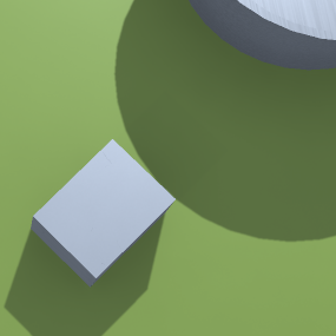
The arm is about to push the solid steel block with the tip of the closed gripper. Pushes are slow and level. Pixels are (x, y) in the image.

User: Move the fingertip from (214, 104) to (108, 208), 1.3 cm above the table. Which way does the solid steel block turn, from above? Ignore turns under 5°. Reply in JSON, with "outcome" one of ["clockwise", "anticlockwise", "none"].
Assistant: {"outcome": "none"}
